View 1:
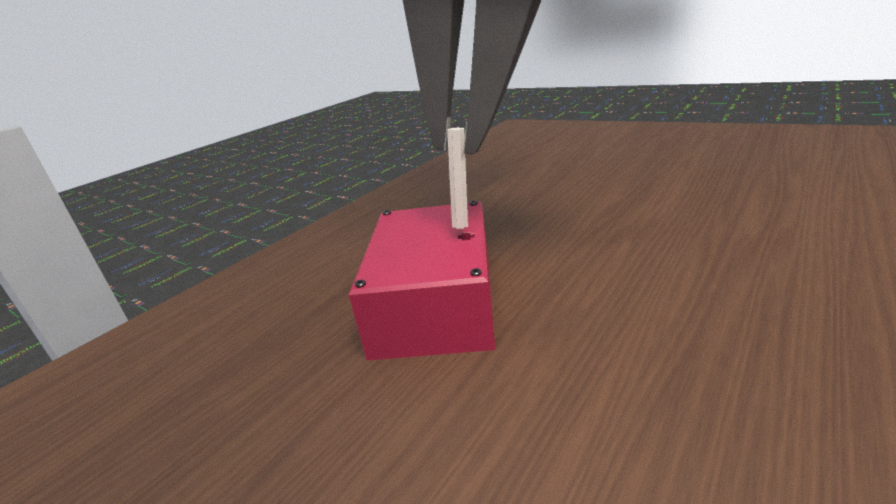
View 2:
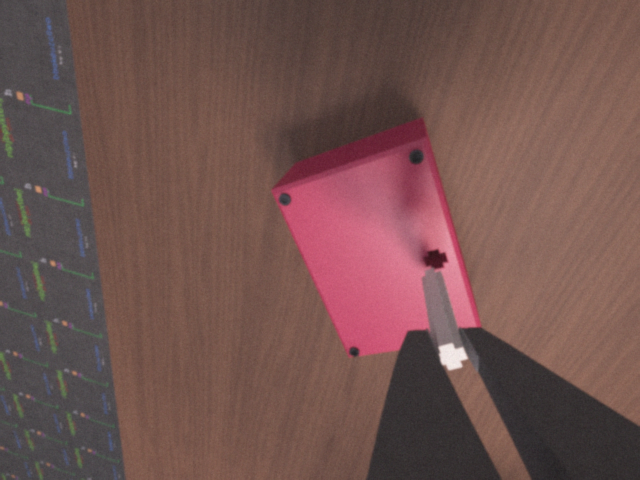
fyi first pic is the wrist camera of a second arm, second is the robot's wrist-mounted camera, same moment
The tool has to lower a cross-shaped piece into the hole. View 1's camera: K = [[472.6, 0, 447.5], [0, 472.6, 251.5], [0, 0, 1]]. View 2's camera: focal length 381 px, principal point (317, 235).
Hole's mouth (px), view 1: (466, 236)
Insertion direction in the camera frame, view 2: [0.21, -0.45, 0.87]
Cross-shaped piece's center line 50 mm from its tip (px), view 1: (455, 134)
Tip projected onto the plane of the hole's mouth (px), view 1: (461, 239)
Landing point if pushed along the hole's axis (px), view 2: (431, 267)
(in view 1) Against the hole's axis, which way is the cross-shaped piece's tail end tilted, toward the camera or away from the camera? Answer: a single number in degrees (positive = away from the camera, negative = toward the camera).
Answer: +6
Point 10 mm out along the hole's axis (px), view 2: (436, 272)
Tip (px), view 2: (432, 277)
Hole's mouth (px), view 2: (435, 259)
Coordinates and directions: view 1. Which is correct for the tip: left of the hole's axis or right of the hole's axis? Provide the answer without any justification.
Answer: Left
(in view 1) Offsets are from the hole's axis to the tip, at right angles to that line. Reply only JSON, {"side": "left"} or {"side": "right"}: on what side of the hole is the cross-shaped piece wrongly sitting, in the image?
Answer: {"side": "left"}
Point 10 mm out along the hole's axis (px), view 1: (464, 220)
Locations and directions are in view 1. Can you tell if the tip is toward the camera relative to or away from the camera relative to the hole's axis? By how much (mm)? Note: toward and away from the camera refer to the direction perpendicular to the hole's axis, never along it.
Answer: Toward, 3.2 mm
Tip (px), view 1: (459, 226)
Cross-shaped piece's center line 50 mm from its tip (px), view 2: (449, 351)
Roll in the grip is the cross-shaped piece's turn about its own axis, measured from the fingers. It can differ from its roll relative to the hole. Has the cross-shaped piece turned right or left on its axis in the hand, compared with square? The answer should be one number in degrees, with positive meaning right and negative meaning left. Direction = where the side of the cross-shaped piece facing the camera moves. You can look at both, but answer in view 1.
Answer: +21
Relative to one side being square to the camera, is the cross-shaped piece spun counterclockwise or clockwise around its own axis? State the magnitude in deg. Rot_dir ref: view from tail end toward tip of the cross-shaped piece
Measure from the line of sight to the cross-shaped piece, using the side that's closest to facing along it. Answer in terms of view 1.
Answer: Can't tell exactly from this view: somewhere between 10 deg clockwise and 21 deg counterclockwise. I'd look again from closer, or from another side.
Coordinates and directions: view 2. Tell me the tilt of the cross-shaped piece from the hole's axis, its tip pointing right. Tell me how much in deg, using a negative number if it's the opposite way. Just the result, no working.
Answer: -3
